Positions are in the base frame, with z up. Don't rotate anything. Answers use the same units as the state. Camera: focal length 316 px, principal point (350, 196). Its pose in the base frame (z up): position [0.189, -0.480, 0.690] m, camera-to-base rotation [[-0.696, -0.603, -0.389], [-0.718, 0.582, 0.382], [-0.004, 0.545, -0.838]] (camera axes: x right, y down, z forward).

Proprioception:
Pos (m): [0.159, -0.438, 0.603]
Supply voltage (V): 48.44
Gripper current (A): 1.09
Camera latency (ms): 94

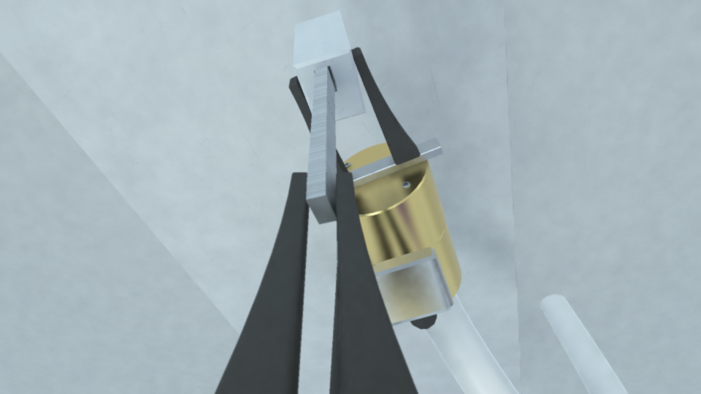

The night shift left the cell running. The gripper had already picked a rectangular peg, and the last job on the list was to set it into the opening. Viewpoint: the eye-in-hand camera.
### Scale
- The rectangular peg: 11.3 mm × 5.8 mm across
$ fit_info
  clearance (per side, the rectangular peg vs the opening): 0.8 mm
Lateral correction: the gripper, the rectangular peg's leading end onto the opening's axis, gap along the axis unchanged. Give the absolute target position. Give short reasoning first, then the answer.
Now at [0.159, -0.438, 0.603]
Move by [-0.002, 0.001, 0.000]
x: 0.159 - 0.002 = 0.157
y: -0.438 + 0.001 = -0.437
z: 0.603 + 0.000 = 0.603
Final answer: [0.157, -0.437, 0.603]
